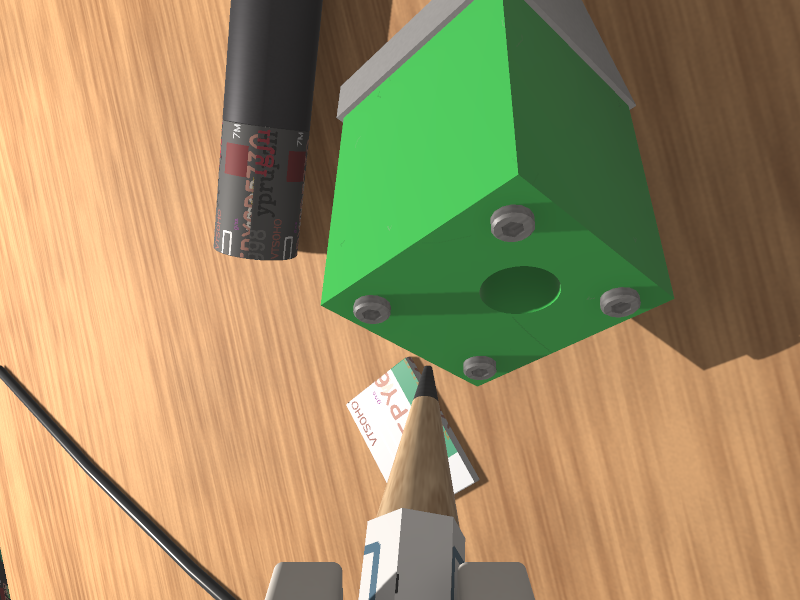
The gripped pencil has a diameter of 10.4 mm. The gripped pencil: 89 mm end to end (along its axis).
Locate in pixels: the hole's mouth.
x=520, y=291

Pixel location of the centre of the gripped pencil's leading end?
x=428, y=367

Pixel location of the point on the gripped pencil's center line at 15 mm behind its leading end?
x=420, y=480

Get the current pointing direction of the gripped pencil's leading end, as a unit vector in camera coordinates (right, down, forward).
[0.08, -0.75, 0.65]

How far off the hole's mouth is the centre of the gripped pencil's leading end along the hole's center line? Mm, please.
16.4 mm

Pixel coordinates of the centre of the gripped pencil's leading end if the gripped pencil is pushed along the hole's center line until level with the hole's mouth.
x=429, y=262

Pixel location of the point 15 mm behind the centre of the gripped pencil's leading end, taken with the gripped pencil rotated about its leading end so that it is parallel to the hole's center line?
x=426, y=486

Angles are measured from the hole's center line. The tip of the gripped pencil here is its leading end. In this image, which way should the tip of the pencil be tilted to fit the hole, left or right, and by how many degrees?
Left, 2 degrees

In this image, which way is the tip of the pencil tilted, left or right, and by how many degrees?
Right, 2 degrees

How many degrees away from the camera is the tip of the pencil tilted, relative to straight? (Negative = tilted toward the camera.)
5°

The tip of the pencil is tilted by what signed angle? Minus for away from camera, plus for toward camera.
-5°

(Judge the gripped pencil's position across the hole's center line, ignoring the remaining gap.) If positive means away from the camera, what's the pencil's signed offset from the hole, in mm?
-7.3 mm

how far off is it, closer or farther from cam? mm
closer, 7.3 mm
